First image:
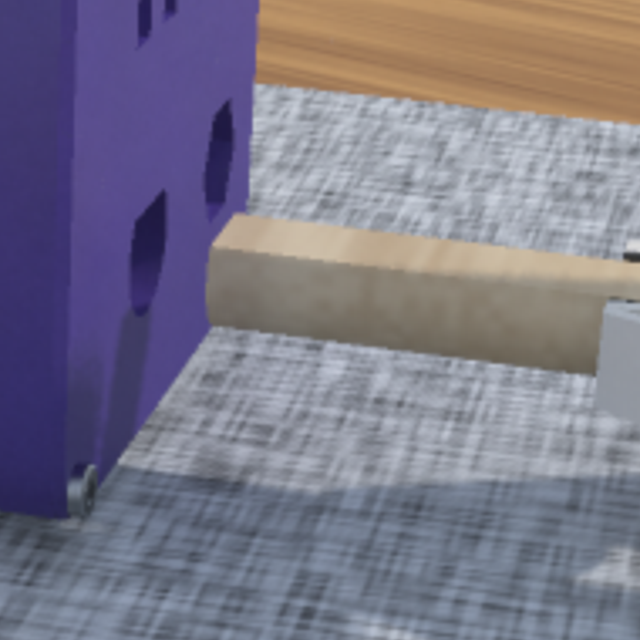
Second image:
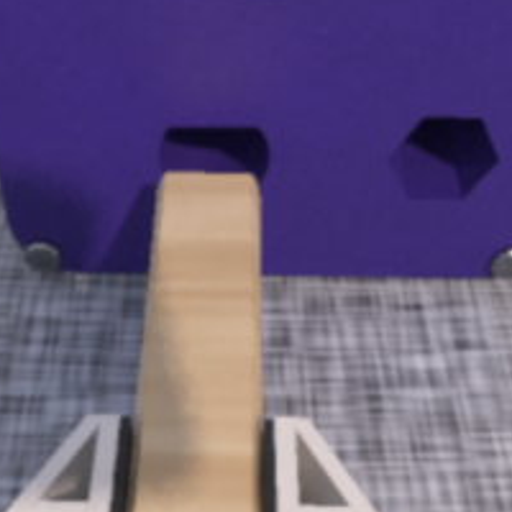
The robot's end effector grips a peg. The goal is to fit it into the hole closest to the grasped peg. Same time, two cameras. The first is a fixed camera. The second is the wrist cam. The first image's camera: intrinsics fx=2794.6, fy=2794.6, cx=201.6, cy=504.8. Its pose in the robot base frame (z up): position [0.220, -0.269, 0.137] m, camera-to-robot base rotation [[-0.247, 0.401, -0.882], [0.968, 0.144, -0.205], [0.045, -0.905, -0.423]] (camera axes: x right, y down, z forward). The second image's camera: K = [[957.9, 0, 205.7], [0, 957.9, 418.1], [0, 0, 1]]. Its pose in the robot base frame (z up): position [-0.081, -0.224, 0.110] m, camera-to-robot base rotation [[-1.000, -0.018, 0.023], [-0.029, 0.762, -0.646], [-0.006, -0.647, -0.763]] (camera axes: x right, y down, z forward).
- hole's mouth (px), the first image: [148, 246]
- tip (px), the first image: [221, 263]
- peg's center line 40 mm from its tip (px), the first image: [564, 307]
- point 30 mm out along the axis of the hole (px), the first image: [401, 279]
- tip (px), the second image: [208, 197]
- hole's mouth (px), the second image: [214, 157]
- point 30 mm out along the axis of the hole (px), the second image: [208, 293]
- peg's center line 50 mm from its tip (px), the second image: [196, 474]
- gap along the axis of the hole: 9.0 mm
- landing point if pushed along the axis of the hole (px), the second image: [210, 161]
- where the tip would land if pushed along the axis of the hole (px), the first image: [147, 253]

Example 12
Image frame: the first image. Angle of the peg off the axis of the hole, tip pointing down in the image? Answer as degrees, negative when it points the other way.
0

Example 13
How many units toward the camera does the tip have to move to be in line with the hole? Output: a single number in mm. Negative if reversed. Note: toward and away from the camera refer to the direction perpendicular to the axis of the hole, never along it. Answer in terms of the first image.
-0.3

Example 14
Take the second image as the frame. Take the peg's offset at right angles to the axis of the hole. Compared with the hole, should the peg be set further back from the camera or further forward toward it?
Further forward
